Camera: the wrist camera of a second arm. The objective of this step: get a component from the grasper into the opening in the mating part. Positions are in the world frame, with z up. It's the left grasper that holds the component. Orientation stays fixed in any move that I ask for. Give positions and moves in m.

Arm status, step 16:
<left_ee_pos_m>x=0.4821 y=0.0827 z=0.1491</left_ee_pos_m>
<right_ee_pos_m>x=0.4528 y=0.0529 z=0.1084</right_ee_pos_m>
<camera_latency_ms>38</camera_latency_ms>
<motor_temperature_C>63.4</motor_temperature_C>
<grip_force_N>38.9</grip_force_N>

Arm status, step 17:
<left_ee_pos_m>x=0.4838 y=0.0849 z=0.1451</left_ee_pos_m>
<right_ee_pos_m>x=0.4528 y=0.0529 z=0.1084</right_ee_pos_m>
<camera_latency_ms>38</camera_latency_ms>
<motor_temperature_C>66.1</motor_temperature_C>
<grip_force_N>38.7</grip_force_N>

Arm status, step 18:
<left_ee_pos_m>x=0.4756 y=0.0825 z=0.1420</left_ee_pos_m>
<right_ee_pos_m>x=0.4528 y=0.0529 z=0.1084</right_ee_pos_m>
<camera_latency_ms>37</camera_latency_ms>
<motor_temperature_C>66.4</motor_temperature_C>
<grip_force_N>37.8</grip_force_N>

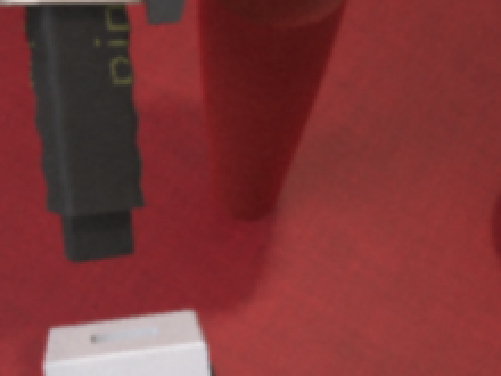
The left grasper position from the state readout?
x=0.4756 y=0.0825 z=0.1420
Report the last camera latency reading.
37 ms
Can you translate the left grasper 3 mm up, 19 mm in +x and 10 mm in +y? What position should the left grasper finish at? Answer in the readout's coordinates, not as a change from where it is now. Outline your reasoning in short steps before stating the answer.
Now at x=0.4756 y=0.0825 z=0.1420
Move by x=0.0190 y=0.0100 z=0.0030
x: 0.4756 + 0.0190 = 0.4946
y: 0.0825 + 0.0100 = 0.0925
z: 0.1420 + 0.0030 = 0.1450
Answer: x=0.4946 y=0.0925 z=0.1450
